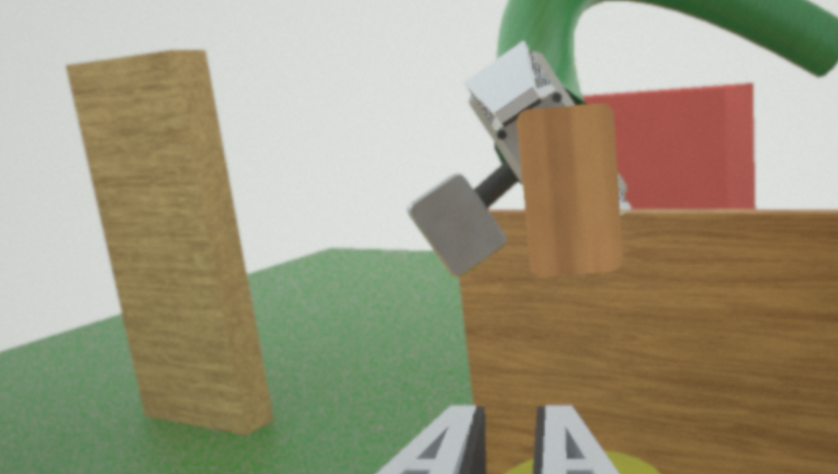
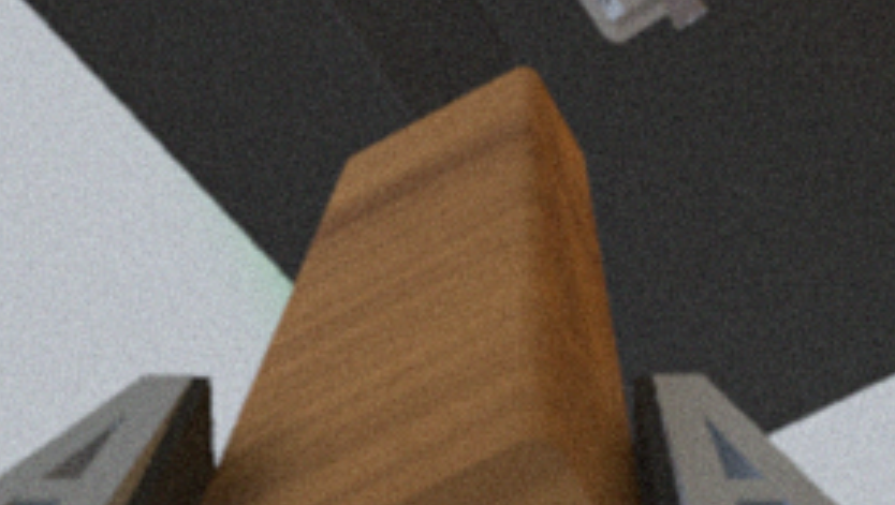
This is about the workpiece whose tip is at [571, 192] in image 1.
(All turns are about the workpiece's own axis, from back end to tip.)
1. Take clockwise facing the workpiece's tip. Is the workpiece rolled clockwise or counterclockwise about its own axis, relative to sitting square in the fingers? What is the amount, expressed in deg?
29° clockwise
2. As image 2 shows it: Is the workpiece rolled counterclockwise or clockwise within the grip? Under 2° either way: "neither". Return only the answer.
Counterclockwise
